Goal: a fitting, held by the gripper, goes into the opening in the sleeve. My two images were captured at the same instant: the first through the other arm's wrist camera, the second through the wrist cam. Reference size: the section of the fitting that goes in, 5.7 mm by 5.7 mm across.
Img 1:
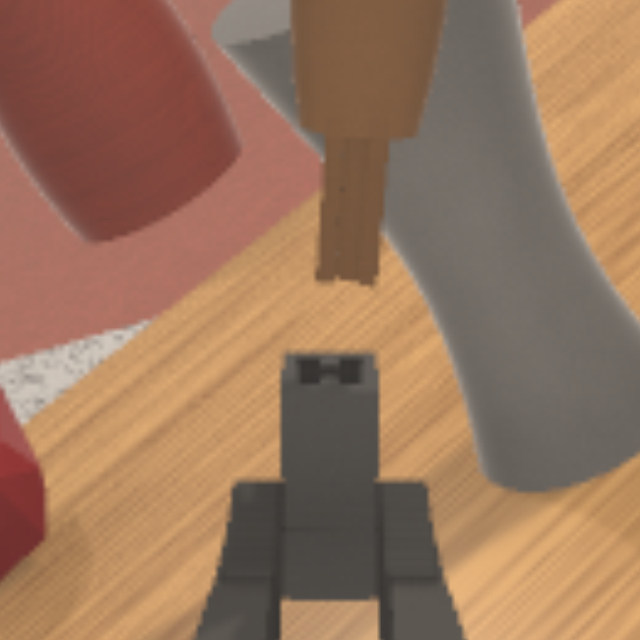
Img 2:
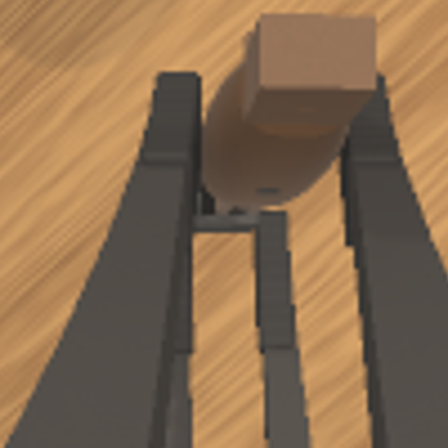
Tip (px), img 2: (237, 191)
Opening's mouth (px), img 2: (223, 191)
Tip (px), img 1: (347, 276)
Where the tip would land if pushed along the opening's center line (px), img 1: (346, 374)
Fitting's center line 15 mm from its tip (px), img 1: (359, 117)
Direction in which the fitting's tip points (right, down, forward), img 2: [-0.12, 0.27, 0.96]
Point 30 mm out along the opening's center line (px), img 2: (228, 172)
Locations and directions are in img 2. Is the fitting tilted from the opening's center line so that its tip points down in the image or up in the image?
Down
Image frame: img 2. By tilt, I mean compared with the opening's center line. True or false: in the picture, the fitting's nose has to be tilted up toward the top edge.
True
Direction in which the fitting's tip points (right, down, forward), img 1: [-0.07, 0.93, 0.37]
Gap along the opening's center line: 10.1 mm
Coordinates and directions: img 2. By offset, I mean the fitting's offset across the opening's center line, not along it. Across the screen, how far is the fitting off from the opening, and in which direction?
1.7 mm to the right
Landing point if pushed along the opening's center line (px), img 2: (235, 196)
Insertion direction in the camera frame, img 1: [0.00, 0.89, 0.46]
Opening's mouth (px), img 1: (329, 370)
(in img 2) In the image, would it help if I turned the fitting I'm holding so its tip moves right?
Yes
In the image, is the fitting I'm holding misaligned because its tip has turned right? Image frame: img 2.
No
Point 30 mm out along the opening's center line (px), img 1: (329, 64)
